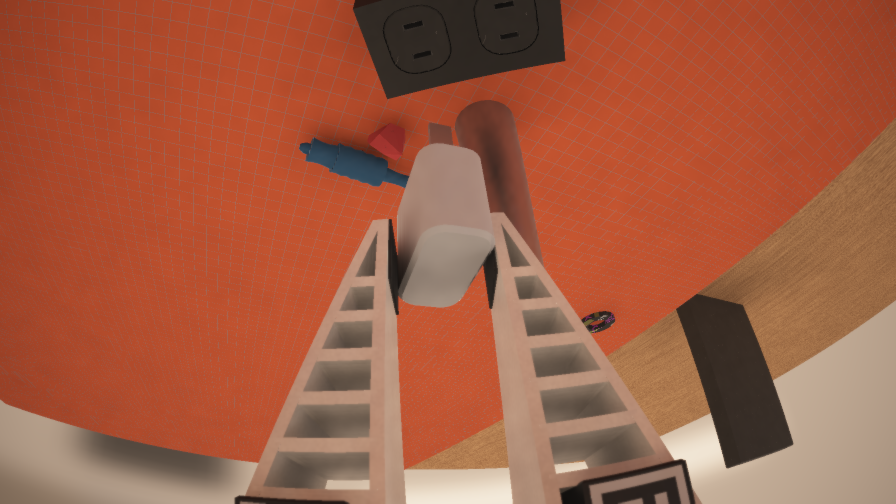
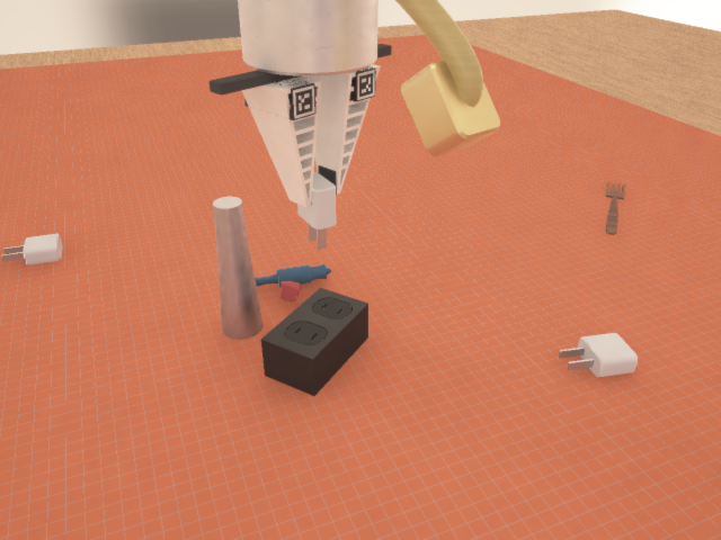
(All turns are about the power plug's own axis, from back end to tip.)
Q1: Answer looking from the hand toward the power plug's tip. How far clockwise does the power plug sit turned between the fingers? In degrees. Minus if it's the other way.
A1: 17.6
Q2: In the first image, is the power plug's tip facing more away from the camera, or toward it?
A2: Away
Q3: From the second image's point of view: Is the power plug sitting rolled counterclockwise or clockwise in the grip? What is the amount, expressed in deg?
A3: 17.6 deg clockwise
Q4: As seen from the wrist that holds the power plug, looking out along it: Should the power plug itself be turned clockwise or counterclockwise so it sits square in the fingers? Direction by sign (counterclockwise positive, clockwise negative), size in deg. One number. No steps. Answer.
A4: 17.6
